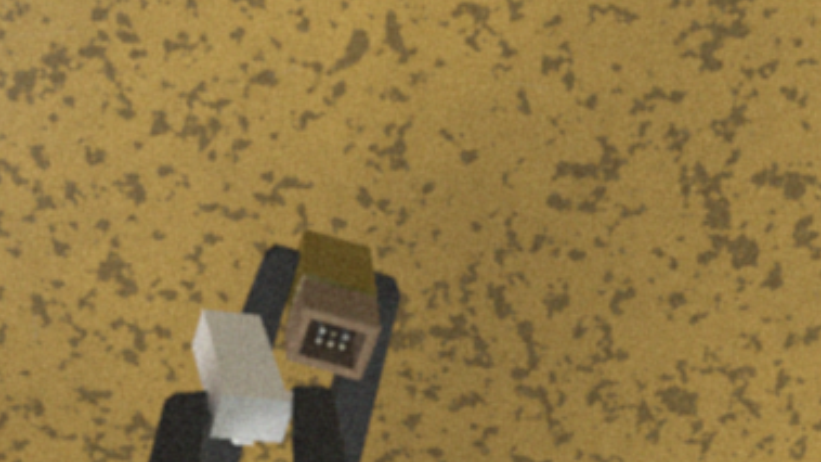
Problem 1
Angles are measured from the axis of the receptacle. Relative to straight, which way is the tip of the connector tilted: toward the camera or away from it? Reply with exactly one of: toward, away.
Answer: toward

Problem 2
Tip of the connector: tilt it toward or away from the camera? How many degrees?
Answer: Away, 4°

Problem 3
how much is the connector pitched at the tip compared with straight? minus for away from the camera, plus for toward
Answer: +4°

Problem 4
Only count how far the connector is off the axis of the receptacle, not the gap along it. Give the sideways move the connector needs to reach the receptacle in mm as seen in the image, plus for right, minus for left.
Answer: +17.0 mm

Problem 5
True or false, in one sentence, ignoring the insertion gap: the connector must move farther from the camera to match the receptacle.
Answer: True, it must move farther from the camera.

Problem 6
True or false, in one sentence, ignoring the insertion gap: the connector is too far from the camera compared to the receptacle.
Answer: False, it is not too far from the camera.

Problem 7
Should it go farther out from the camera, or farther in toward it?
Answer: Farther out from the camera, 10.0 mm.

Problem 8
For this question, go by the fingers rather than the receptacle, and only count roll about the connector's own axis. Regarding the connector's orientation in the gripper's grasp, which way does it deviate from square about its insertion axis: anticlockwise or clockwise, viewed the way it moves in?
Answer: Clockwise

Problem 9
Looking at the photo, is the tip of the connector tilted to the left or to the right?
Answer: To the left.

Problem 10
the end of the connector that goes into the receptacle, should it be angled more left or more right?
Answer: right
